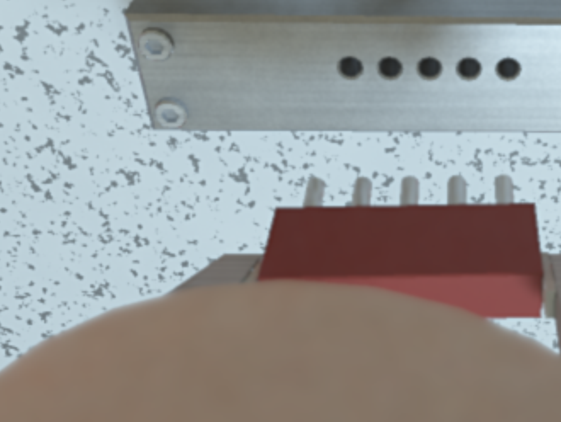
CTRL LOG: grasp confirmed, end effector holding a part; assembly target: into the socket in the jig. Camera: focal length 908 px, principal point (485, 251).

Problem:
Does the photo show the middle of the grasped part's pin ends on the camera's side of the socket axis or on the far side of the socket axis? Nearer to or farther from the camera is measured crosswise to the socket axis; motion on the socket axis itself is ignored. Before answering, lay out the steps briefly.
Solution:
Leading end at (410, 183), socket at (429, 68)
Gap along the axis ≈ 38.1 mm
Pushed straight in, it lands at (416, 75)
Its miss has a component of 7.3 px away from the camera
Scale that way ≈ 4.41 px/mm
Offset = 7.3 / 4.41 = 1.7 mm
So: far side

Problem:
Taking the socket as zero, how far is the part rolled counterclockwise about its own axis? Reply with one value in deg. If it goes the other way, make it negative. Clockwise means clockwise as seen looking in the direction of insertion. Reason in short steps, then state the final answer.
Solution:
Across its leading end, its midline runs from (307, 184) to (512, 181)
Matched to the socket, that would run from (307, 182) to (511, 183)
So it's rolled about 1° counterclockwise
So: 1

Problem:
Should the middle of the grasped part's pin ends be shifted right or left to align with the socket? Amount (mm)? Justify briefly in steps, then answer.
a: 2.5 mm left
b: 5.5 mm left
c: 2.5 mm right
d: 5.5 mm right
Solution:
Leading end at (410, 183), socket at (429, 68)
Gap along the axis ≈ 38.1 mm
Pushed straight in, it lands at (416, 75)
Its miss has a component of 12.3 px left
Scale that way ≈ 4.93 px/mm
Offset = 12.3 / 4.93 = 2.5 mm
So: c

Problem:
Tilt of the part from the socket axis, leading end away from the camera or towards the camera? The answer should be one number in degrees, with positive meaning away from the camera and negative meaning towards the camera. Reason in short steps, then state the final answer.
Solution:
If it were straight, the part would be seen about 35° from end-on
It's seen about 35° from end-on
Its tail end leans 35 - 35 = 0°
So: 0
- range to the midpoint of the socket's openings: 18.8 cm
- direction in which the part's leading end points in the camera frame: [-0.03, -0.63, 0.77]
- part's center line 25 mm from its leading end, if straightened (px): (404, 279)
